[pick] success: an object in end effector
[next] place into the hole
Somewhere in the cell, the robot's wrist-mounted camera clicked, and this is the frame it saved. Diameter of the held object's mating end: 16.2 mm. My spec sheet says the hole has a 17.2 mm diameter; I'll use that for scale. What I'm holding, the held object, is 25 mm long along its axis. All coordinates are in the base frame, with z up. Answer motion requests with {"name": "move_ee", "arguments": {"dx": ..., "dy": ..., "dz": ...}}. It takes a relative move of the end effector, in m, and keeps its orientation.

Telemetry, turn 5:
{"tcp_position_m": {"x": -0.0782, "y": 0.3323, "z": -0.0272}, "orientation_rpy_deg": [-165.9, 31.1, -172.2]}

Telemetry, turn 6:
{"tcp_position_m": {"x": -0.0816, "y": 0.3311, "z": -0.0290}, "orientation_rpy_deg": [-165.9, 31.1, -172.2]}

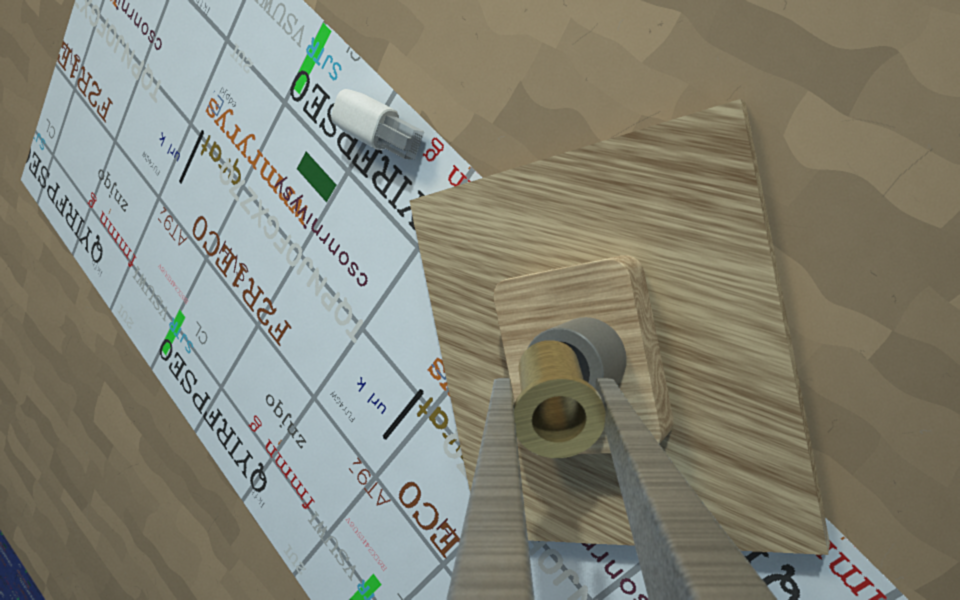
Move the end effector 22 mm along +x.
{"name": "move_ee", "arguments": {"dx": 0.0220, "dy": 0.0000, "dz": 0.0000}}
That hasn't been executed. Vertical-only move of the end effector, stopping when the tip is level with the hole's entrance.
{"name": "move_ee", "arguments": {"dx": 0.0000, "dy": 0.0000, "dz": -0.0125}}
